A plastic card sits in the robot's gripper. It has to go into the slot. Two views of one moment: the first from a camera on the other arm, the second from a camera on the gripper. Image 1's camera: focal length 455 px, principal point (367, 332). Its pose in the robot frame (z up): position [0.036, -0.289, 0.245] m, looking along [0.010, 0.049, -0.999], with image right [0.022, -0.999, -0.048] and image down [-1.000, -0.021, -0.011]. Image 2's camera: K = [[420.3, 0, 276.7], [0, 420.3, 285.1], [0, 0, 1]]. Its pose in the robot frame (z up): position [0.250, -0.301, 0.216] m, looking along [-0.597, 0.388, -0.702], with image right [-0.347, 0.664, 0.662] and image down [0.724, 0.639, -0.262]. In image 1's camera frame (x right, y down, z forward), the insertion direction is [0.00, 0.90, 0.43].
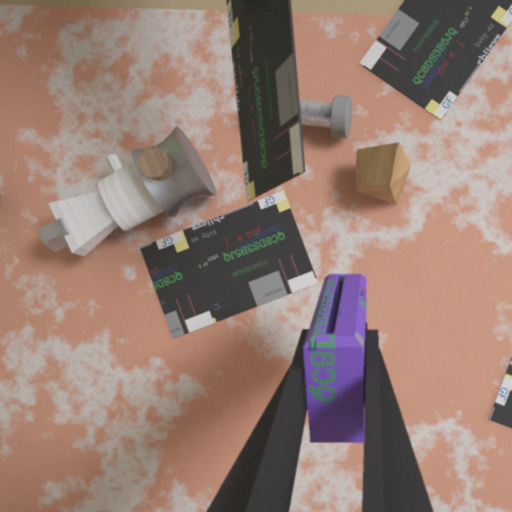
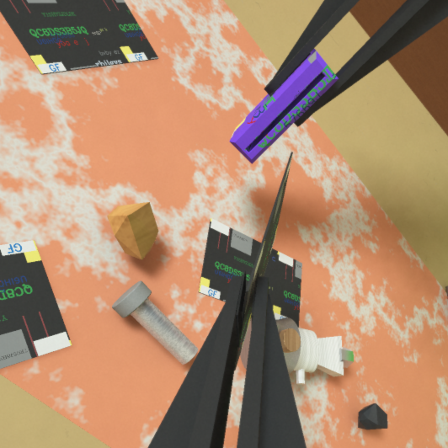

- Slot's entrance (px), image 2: (283, 114)
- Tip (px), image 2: (282, 198)
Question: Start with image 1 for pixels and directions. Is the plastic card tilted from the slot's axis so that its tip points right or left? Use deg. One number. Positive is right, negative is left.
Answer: 1
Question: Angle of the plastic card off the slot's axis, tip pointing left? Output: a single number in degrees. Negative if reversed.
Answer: -1
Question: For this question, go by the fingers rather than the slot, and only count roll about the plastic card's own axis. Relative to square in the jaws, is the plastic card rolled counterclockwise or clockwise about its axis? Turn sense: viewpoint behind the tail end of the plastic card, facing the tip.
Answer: Clockwise
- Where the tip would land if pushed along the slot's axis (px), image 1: (280, 278)
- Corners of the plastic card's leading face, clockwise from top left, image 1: (247, 201), (301, 173), (303, 173), (249, 201)
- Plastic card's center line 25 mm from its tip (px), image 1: (265, 118)
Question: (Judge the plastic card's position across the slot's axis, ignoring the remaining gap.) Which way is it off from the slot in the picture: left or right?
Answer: Left
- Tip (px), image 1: (272, 189)
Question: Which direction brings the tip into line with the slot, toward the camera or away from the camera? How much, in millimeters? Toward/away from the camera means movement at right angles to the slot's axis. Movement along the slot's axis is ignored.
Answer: 26.8 mm toward
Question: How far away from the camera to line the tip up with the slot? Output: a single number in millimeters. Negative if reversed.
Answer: -26.8
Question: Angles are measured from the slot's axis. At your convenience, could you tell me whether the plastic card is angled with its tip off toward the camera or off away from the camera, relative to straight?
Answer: Toward
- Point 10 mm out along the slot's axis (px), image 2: (283, 118)
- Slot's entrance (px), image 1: (336, 299)
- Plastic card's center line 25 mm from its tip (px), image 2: (272, 230)
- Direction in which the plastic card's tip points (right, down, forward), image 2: [0.19, -0.73, 0.65]
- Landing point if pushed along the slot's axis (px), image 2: (283, 176)
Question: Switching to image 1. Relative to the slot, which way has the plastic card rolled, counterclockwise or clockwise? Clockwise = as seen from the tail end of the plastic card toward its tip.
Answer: Counterclockwise
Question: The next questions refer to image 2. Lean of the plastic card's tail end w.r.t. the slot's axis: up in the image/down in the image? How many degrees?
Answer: 16° down
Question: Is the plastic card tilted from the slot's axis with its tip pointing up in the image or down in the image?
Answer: Up
